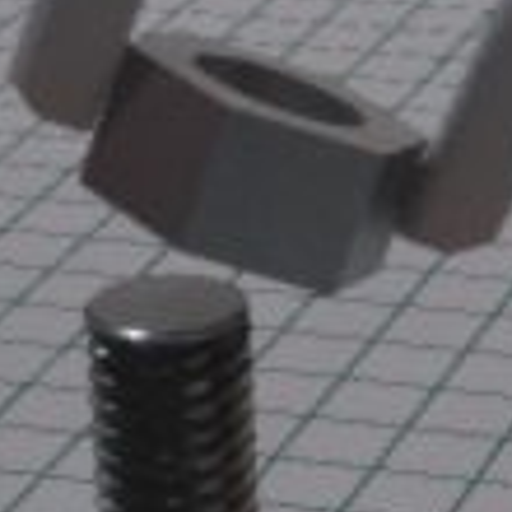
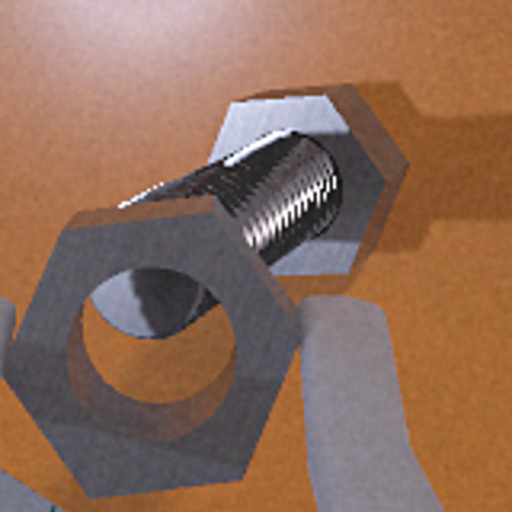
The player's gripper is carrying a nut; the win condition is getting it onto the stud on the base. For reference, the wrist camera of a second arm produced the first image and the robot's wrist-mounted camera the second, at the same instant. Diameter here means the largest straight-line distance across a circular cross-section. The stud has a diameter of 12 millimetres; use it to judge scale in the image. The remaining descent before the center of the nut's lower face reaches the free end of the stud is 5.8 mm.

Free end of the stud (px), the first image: (166, 302)
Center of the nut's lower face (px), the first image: (229, 230)
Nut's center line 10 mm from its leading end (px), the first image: (279, 93)
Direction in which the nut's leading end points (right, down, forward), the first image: [-0.34, 0.86, 0.37]
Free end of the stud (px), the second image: (140, 272)
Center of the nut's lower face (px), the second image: (159, 323)
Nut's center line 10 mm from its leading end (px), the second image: (151, 353)
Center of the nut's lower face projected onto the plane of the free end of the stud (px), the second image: (189, 303)
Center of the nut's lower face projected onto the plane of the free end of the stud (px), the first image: (233, 310)
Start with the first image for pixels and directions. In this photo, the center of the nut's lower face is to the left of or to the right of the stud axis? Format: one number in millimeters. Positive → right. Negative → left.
4.6
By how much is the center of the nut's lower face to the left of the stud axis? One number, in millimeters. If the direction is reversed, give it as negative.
-4.6
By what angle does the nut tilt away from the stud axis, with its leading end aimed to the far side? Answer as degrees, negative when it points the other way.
-5.8
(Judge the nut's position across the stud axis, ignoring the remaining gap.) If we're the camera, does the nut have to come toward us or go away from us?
away from us
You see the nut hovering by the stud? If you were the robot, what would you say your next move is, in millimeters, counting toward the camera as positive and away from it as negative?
-2.1 mm
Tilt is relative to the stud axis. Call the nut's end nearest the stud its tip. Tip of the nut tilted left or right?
Left
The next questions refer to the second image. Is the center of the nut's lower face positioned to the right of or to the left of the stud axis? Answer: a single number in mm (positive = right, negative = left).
4.5
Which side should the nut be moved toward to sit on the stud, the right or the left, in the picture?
left
